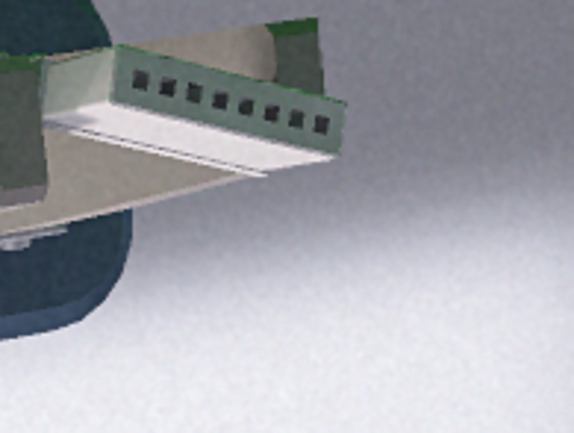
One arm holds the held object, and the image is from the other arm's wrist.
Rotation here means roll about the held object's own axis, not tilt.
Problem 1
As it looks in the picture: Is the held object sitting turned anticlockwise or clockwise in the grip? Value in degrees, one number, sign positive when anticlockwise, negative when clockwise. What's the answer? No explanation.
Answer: -18

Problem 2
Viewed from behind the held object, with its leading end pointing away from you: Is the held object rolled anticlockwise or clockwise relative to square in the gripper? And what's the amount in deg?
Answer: anticlockwise, 18°

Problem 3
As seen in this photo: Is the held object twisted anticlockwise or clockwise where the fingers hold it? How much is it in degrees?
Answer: clockwise, 18°

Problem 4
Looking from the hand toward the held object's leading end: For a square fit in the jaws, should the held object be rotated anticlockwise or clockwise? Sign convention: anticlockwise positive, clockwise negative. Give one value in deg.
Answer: -18
